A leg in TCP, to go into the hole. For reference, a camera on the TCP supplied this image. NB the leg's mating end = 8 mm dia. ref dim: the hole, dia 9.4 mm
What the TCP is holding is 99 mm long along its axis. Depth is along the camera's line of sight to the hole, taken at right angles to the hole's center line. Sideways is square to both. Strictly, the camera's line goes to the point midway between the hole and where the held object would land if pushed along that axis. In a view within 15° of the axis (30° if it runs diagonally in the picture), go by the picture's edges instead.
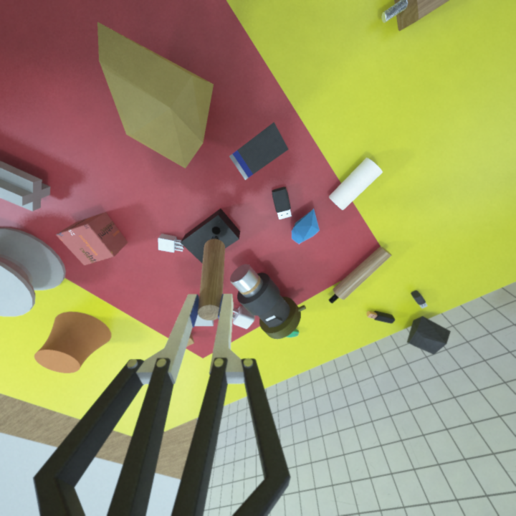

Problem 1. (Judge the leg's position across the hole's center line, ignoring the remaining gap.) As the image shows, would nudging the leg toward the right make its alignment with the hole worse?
Yes
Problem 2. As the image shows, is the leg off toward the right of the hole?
Yes
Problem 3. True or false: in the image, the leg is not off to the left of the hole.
True
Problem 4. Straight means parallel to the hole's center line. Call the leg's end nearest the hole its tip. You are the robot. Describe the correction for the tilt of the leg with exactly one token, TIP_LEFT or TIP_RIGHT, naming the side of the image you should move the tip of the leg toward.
TIP_RIGHT
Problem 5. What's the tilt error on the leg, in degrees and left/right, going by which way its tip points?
7.2° left
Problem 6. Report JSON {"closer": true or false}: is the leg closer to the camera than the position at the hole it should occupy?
{"closer": false}
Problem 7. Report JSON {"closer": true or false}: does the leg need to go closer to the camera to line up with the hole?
{"closer": true}
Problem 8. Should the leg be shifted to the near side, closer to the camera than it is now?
Yes
